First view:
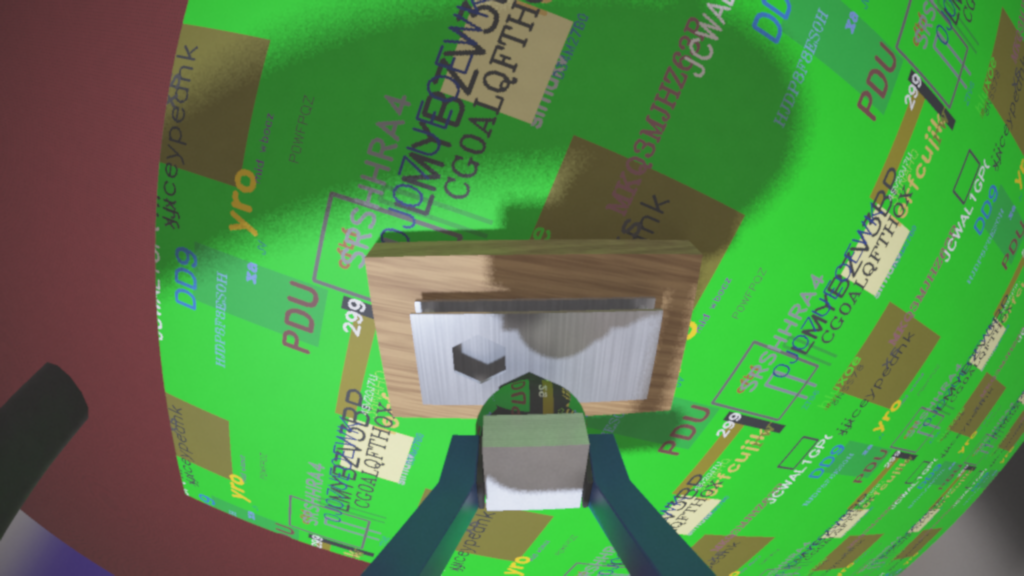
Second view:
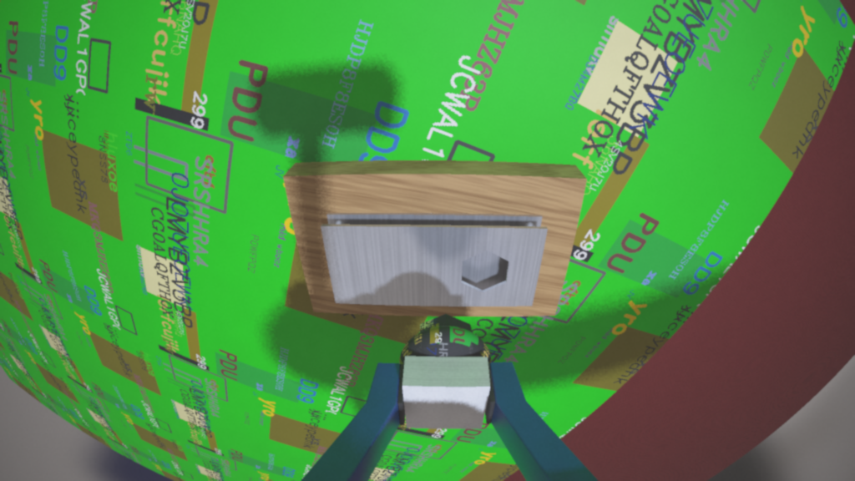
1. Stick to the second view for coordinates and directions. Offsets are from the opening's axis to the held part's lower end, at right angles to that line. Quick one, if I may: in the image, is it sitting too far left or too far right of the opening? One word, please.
left

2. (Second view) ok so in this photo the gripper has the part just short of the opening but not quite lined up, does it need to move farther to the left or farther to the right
farther to the right

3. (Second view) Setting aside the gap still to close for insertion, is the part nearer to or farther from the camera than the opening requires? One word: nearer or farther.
farther

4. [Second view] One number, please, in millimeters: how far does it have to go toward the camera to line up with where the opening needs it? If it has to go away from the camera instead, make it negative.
+5 mm

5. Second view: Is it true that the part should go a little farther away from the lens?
No
